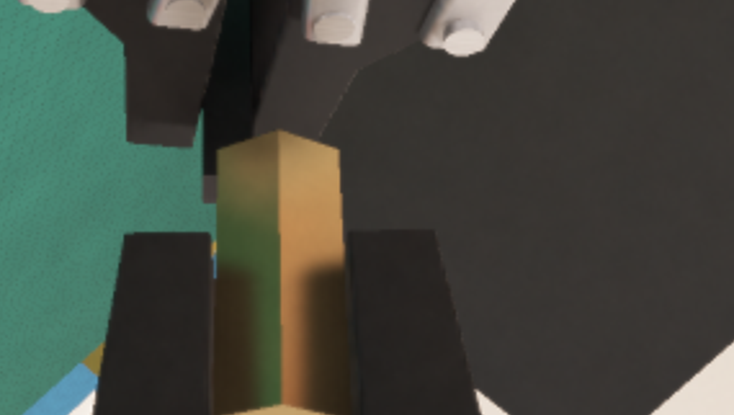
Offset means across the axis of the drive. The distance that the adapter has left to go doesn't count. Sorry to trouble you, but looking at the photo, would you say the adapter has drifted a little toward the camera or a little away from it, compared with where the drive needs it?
toward
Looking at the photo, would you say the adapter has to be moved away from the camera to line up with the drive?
Yes
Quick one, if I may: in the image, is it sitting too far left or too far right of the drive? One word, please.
right
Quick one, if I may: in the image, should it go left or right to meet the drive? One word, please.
left
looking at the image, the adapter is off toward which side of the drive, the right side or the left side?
the right side
